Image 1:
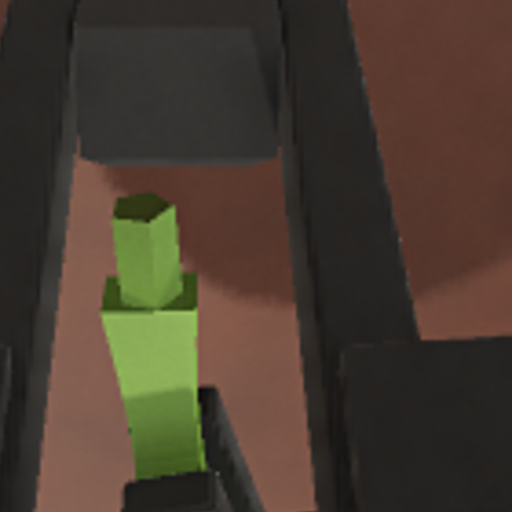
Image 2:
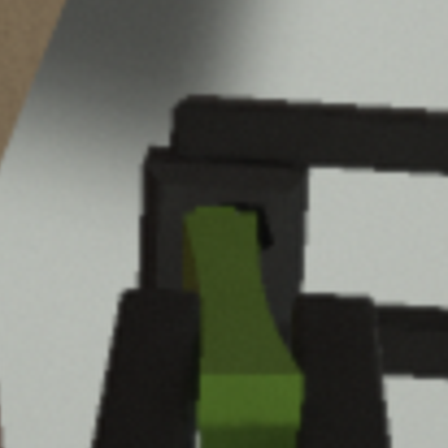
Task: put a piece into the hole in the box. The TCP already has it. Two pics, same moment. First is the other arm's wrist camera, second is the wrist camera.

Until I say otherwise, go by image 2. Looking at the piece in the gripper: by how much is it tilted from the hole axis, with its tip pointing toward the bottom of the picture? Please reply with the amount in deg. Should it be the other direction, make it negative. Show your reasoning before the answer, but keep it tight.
Tip at [214, 231]
50 mm back along its center line: [244, 415]
If it were straight, that would be at [202, 365]
The difference has a component of 51.3 px toward the bottom of the picture
At about 12.62 px/mm, that's 51.3 / 12.62 = 4.1 mm
Its tail end leans asin(4.1 / 50) = 5° that way, so its tip points toward the top of the picture
=> -5

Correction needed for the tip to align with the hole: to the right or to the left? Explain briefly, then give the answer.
Tip at [214, 231], hole at [240, 231]
Gap along the axis ≈ 10.7 mm
Pushed straight in, it lands at [216, 212]
Its miss has a component of 24.2 px to the left
Scale that way ≈ 8.68 px/mm
Offset = 24.2 / 8.68 = 2.8 mm
=> Right

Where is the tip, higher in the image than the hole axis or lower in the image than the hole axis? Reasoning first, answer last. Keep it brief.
Tip at [214, 231], hole at [240, 231]
Gap along the axis ≈ 10.7 mm
Pushed straight in, it lands at [216, 212]
Its miss has a component of 19.2 px toward the top of the picture
Scale that way ≈ 8.42 px/mm
Offset = 19.2 / 8.42 = 2.3 mm
=> Higher

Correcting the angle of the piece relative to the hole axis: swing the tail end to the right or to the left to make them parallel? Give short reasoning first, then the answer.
Tip at [214, 231]
50 mm back along its center line: [244, 415]
If it were straight, that would be at [202, 365]
The difference has a component of 42.3 px to the right
At about 13.49 px/mm, that's 42.3 / 13.49 = 3.1 mm
Its tail end leans asin(3.1 / 50) = 4° that way, so its tip points to the left
=> Left

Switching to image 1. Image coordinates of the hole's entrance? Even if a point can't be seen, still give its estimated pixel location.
[159, 136]

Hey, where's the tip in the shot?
[140, 207]

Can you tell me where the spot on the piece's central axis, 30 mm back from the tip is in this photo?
[164, 418]

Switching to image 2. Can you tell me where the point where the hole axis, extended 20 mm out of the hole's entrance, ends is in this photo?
[240, 270]

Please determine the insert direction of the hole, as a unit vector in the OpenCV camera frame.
[-0.01, -0.11, 0.99]

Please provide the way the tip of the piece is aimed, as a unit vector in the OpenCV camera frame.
[-0.07, -0.19, 0.98]

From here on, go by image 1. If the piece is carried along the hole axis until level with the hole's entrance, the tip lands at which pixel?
[138, 121]

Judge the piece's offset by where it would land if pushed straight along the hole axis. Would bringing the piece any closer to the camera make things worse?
No

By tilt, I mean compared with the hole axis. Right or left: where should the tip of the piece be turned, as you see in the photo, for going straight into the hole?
right

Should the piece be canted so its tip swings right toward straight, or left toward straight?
Right
